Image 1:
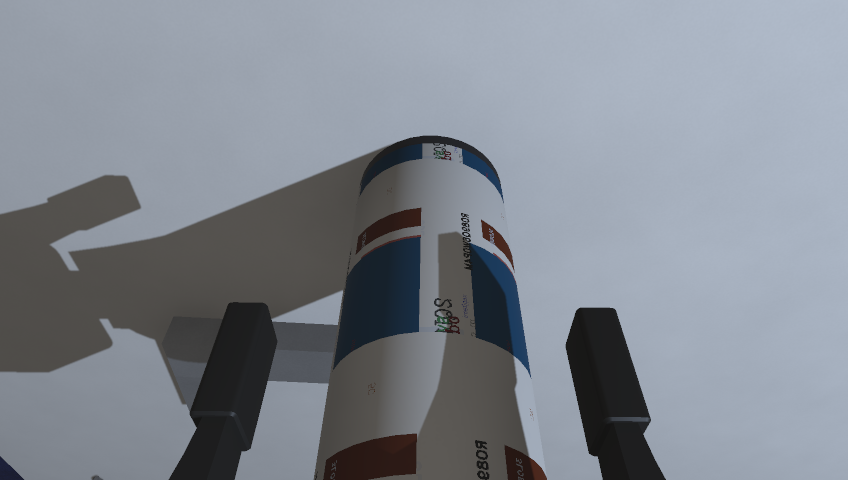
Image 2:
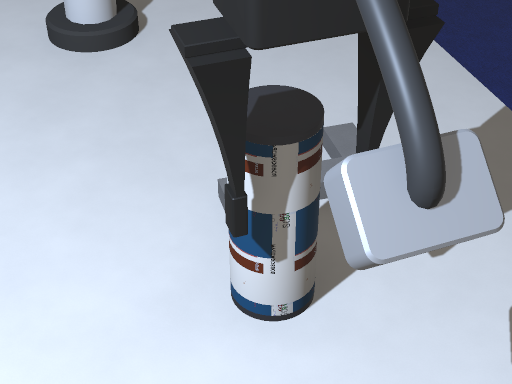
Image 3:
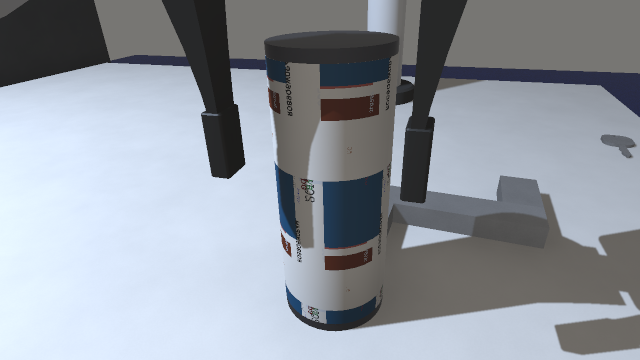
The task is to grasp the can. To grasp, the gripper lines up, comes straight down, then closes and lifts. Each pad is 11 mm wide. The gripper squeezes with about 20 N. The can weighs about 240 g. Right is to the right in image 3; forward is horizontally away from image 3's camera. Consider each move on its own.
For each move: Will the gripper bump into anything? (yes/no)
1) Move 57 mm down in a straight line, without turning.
no
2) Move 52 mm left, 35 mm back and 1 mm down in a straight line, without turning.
no
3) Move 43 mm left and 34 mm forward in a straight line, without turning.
yes
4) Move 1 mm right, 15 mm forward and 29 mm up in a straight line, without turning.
no
